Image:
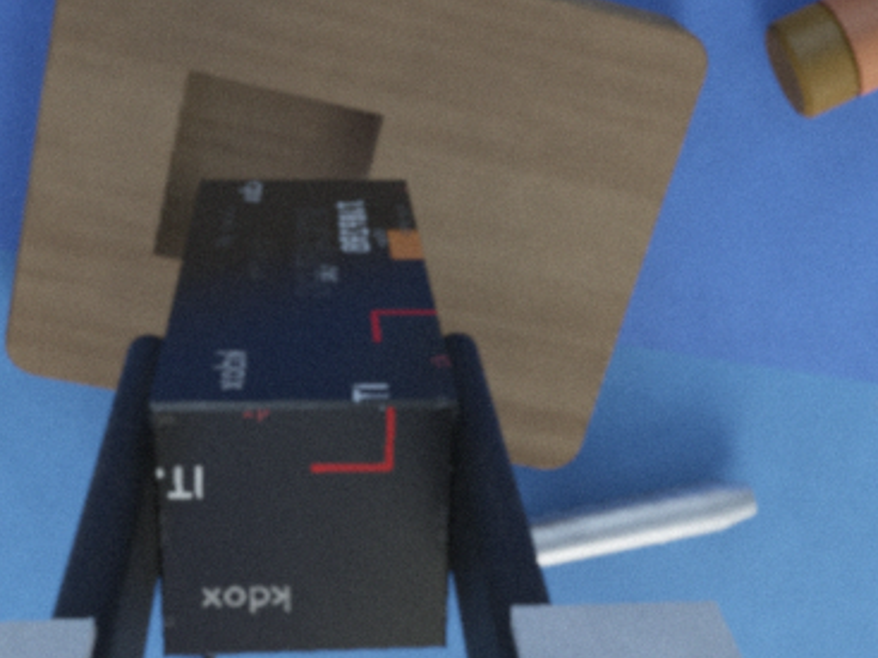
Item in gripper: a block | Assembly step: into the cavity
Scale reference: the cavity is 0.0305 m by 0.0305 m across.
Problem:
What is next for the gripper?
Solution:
Turn the block 13° clockwise, as seen from its back end. Shift the block 5.9 mm left and 2.4 mm to the near side. Then guide it straight in.
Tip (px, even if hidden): (304, 273)
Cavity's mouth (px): (266, 185)
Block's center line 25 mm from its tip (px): (305, 349)
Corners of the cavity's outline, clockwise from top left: (187, 69), (384, 115), (339, 293), (151, 254)
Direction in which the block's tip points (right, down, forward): [-0.10, -0.40, 0.91]
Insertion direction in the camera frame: [-0.10, -0.40, 0.91]
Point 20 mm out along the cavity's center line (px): (263, 228)
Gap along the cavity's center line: 30.4 mm
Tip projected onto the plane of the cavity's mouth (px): (304, 202)
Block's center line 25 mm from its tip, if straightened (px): (305, 349)
